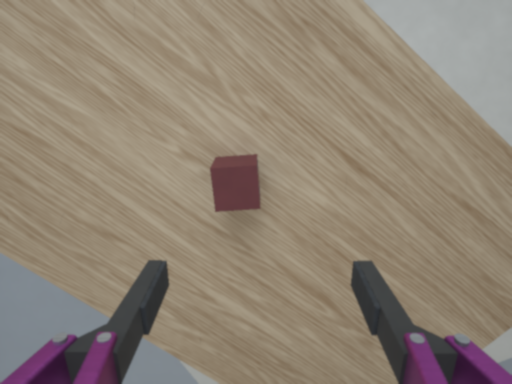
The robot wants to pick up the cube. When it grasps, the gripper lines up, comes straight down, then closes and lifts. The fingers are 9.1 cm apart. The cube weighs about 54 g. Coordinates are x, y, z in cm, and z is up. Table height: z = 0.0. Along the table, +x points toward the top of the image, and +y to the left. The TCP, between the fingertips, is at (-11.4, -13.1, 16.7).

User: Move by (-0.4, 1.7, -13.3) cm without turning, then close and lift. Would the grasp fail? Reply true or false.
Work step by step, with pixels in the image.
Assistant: Open fingertips: (187, 190) and (292, 190)
Their height above the table: 3.4 cm
Way in: clear.
The fingers overlap it by 0.5 cm from their tips.
Width at the pads: 3.9 cm
Once gripped, the pads press on it head-on.
Weight: about 54 g
Center of mass: (237, 181), 0.3 cm horizontally from the middle of where it's gripped
The pads can hold that.
Answer: false
